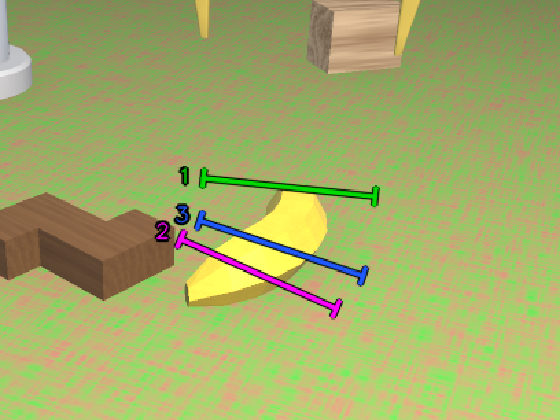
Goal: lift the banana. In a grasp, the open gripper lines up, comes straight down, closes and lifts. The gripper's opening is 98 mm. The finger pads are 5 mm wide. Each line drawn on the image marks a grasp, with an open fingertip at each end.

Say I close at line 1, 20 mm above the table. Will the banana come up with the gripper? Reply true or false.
false
